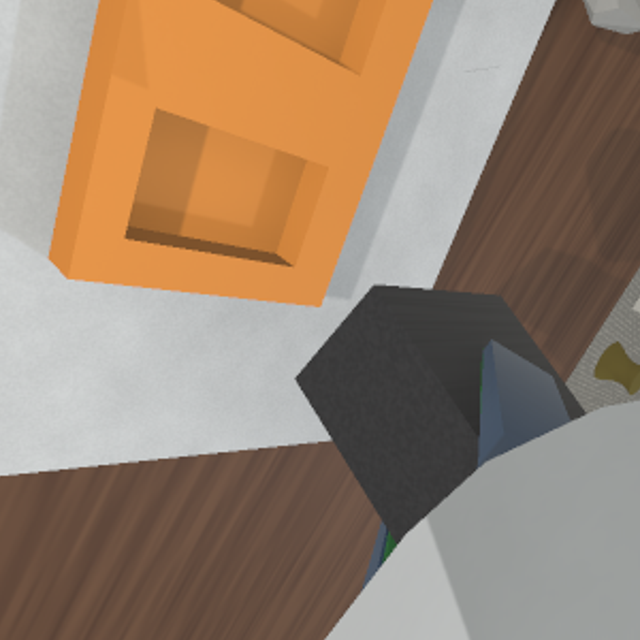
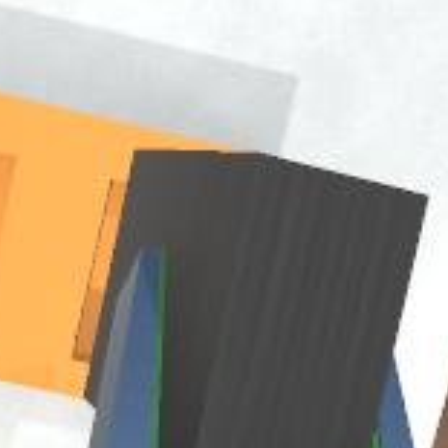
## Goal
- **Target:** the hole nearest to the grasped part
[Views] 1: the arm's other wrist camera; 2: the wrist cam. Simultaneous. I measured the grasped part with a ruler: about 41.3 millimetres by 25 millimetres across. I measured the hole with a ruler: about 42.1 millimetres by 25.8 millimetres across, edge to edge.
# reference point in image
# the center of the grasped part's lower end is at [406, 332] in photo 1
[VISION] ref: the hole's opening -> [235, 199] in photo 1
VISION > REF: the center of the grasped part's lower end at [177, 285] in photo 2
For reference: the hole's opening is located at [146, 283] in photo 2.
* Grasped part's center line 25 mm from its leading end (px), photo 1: [475, 435]
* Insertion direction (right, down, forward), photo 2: [0.00, -0.15, 0.99]
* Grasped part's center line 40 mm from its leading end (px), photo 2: [297, 334]
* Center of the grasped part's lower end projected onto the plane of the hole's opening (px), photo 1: [263, 229]
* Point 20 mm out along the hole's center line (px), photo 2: [143, 299]
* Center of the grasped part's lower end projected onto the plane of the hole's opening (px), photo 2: [177, 249]
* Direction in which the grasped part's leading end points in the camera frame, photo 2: [-0.38, -0.14, 0.91]
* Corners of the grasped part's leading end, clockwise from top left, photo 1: [373, 283], [500, 294], [428, 367], [294, 378]

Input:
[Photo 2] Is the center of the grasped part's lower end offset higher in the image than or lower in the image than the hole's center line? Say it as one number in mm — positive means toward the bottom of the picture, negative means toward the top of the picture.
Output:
-8

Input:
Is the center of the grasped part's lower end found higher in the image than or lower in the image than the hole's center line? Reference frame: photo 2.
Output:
Higher
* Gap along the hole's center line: 50 mm
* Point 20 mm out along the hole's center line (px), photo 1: [288, 237]
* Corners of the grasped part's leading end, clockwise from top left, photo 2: [134, 148], [268, 180], [217, 412], [82, 397]

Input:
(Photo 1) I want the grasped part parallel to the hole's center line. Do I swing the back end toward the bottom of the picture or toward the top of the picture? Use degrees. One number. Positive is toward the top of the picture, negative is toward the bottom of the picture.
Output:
18.6

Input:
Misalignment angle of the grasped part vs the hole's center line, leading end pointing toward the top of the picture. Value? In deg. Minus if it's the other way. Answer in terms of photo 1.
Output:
18.6

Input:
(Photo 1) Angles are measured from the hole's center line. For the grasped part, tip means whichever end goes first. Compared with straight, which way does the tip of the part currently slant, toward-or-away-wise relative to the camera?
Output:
Toward the camera

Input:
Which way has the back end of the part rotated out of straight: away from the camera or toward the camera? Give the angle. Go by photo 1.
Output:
Away from the camera, 12.5°
